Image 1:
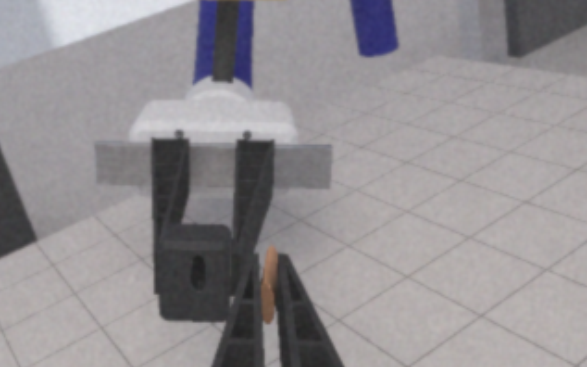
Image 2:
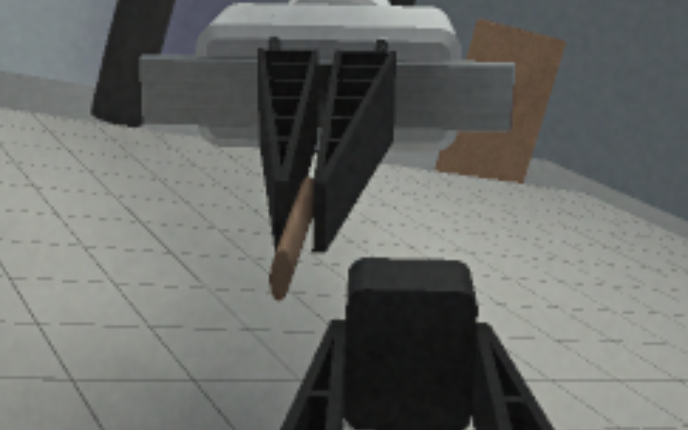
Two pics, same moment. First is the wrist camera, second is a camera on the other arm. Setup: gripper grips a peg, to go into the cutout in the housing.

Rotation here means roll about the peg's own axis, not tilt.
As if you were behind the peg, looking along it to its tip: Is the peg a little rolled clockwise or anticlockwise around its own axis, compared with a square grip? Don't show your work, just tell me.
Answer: anticlockwise

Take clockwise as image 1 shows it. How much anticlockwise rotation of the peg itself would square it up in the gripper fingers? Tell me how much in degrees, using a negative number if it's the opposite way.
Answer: -6

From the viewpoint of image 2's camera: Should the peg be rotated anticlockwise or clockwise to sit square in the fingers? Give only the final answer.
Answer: anticlockwise
